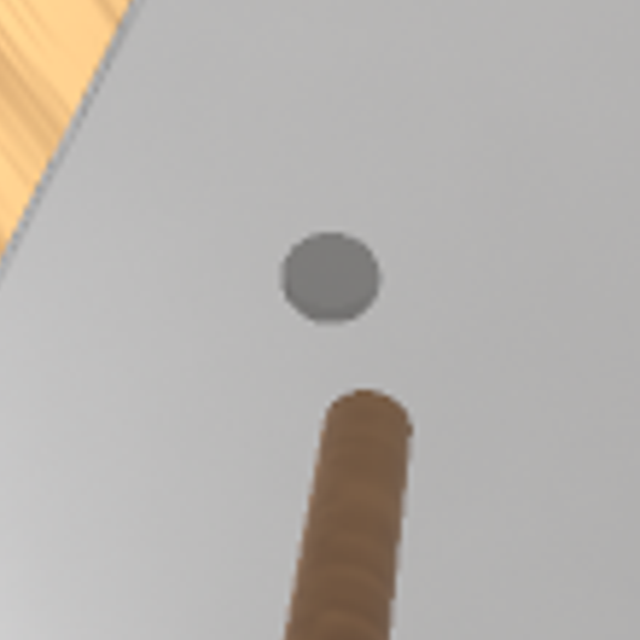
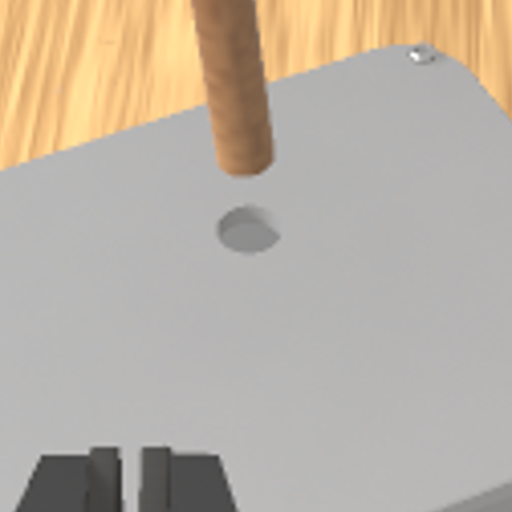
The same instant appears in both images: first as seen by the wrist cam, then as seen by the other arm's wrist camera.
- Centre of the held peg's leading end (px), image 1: (367,429)
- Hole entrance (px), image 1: (330,278)
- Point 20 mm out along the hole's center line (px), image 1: (325,368)
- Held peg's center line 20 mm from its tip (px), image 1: (349,553)
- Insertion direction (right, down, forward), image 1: [0.02, -0.52, 0.85]
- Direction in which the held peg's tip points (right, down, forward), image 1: [0.08, -0.56, 0.83]
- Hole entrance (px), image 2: (249,229)
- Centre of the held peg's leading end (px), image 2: (245,156)
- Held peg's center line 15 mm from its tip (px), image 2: (233,75)
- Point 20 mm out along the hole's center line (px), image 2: (246,131)
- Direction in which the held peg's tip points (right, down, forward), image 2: [0.13, 0.69, 0.71]
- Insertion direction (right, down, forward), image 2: [0.05, 0.70, 0.72]
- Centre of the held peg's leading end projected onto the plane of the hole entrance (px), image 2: (249,261)
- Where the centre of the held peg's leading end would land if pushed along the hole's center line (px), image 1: (369,328)
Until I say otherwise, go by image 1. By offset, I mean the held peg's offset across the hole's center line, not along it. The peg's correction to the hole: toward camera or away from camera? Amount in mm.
Toward camera, 5.3 mm.
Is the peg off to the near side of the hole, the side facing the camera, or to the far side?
far
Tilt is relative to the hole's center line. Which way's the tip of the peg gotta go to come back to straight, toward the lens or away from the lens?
Away
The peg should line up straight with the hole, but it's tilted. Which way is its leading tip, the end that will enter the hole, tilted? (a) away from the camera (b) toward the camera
b
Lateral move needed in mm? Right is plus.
-4.0 mm
